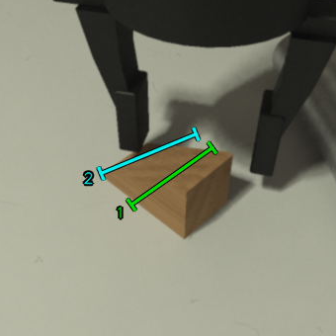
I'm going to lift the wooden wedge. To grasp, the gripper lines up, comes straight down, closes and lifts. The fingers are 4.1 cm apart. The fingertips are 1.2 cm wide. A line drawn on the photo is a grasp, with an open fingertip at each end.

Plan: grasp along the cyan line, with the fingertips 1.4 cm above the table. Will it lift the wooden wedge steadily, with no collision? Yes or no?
No
